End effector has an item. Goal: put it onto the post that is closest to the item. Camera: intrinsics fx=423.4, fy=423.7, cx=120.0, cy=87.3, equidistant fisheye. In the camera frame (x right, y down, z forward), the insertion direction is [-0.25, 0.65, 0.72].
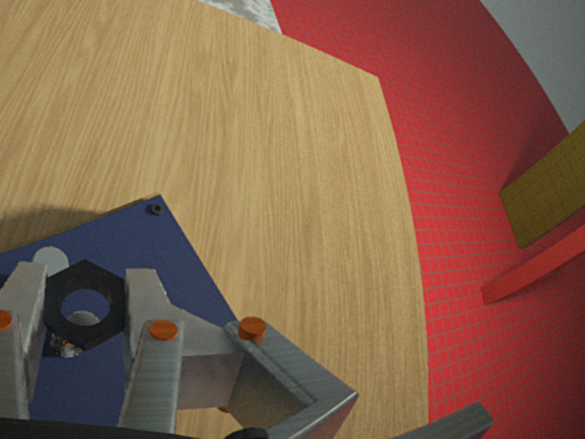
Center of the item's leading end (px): (85, 311)
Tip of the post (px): (83, 328)
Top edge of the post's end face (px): (83, 311)
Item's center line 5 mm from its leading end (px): (85, 305)
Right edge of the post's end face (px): (102, 330)
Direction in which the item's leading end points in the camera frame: [-0.06, 0.71, 0.70]
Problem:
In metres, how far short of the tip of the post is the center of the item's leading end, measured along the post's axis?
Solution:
Hard to tell when looking along the axis: probably 0.0130 to 0.0250 m. A look from the side would settle it.
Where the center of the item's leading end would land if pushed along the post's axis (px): (73, 323)
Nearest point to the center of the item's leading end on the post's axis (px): (96, 317)
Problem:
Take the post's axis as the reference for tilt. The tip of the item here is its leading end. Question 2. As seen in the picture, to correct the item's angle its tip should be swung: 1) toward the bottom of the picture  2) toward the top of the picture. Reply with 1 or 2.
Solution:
2
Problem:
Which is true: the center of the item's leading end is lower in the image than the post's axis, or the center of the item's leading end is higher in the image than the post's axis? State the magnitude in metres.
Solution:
0.0013 m higher
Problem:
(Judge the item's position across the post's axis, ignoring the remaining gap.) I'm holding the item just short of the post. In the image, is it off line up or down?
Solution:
up
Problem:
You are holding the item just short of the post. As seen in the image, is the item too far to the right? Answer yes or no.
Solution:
No
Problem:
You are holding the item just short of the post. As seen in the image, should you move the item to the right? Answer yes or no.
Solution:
Yes
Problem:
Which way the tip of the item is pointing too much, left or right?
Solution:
It points too much to the right.
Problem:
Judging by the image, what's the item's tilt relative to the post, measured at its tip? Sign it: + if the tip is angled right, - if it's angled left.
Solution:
11°
